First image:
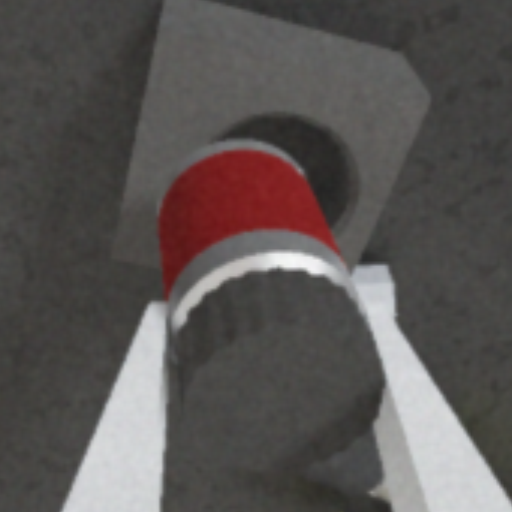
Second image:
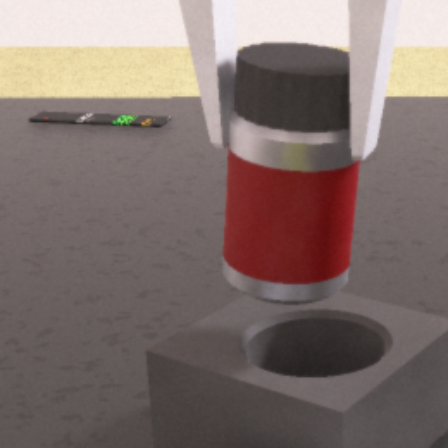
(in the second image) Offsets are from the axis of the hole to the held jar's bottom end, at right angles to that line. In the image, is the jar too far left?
Yes

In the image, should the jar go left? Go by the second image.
No

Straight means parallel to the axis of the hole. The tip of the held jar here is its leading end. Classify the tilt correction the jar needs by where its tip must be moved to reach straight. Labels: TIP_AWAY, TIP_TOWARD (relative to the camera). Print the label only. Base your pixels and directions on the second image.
TIP_TOWARD

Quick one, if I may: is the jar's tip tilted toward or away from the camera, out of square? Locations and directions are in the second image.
Away

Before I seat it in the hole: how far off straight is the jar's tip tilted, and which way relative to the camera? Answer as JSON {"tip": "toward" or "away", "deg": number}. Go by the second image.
{"tip": "away", "deg": 3}

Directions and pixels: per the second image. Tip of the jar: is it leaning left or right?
Left.

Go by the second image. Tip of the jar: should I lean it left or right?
Right.

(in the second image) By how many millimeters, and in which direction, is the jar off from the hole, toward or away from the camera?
6.9 mm away from the camera
